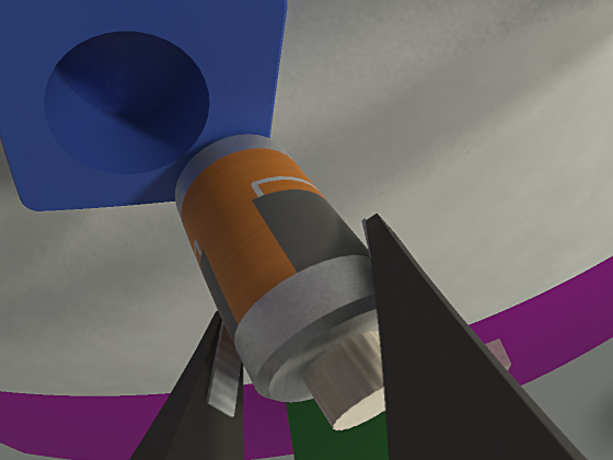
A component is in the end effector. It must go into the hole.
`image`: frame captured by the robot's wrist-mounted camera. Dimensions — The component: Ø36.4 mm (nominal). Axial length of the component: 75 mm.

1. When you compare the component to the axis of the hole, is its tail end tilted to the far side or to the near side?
near side
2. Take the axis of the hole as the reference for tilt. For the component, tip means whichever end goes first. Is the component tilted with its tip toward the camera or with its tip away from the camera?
It's tilted 5° with its tip away from the camera.
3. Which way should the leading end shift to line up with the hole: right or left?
left
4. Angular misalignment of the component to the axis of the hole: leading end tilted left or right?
left
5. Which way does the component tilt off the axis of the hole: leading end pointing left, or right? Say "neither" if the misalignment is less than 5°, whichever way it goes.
left
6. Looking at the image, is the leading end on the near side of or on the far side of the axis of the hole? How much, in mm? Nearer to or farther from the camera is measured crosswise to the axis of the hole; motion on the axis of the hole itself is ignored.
far side, 30.8 mm
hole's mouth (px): (126, 110)
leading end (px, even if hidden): (233, 184)
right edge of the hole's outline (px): (208, 94)
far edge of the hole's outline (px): (144, 172)
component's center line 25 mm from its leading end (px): (267, 241)
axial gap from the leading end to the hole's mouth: 2.5 mm
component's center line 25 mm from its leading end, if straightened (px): (257, 249)
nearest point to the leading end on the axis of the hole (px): (127, 115)
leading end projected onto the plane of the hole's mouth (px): (231, 178)
